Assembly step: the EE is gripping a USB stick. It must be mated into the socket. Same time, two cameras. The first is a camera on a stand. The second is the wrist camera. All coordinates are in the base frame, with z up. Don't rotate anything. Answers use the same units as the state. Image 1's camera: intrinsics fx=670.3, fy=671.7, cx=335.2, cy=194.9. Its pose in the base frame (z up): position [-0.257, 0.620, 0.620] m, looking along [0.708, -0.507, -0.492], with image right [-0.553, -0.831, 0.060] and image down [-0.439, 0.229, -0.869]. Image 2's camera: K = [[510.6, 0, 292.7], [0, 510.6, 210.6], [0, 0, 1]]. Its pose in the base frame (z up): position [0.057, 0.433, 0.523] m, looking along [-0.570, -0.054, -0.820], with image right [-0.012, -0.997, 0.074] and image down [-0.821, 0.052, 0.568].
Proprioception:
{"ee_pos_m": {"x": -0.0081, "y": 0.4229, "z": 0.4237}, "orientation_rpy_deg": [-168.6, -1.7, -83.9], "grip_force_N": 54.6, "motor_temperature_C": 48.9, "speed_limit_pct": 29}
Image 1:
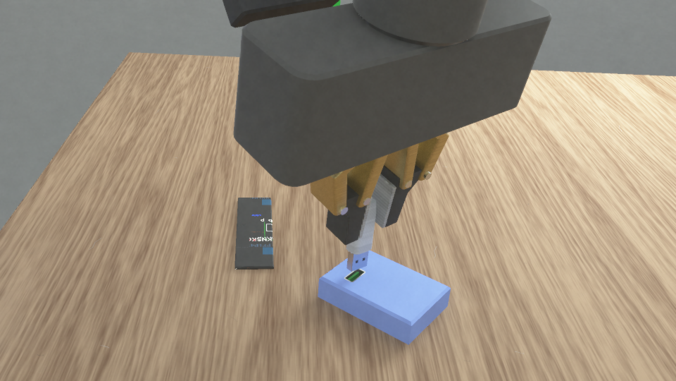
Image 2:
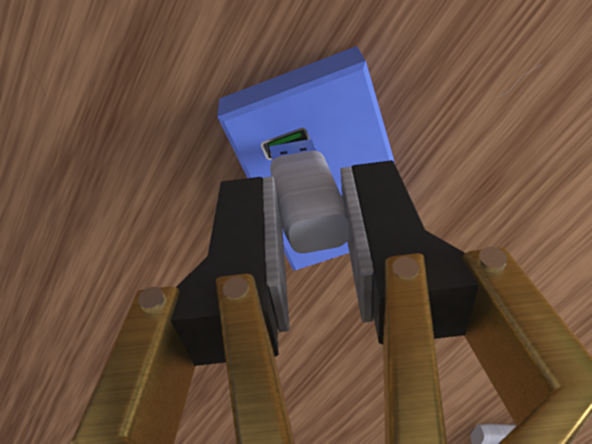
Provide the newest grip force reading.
54.6 N

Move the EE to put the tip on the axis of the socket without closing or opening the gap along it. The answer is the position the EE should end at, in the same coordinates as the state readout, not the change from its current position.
{"x": -0.0087, "y": 0.4241, "z": 0.4237}
